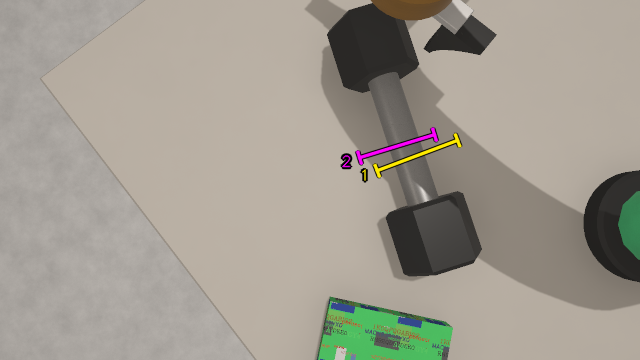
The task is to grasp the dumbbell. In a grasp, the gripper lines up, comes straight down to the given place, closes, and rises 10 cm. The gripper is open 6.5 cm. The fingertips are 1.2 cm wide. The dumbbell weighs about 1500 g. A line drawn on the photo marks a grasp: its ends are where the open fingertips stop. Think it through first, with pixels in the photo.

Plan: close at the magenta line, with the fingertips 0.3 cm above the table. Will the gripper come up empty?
Open fingertips: (359, 157) and (434, 134)
Way in: clear.
The fingers overlap it by 3.6 cm from their tips.
Width at the pads: 1.9 cm
Once gripped, the pads press on it head-on.
Weight: about 1500 g
Center of mass: (402, 139), 0.1 cm horizontally from the middle of where it's gripped
The pads can hold that.
Answer: No.
